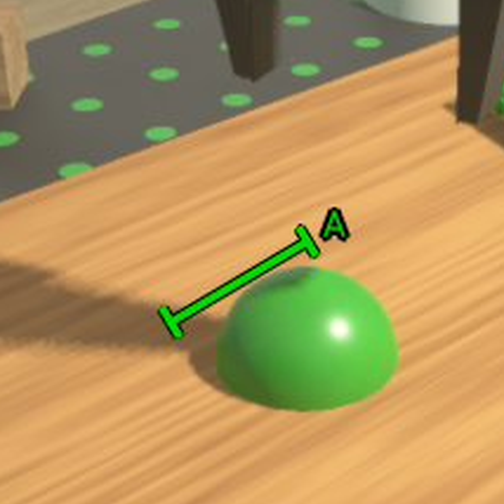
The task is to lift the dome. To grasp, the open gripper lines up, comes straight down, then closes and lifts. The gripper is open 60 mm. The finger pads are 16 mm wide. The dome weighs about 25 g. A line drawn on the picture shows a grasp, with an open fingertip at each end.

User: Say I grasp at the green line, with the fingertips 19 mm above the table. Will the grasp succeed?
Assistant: No
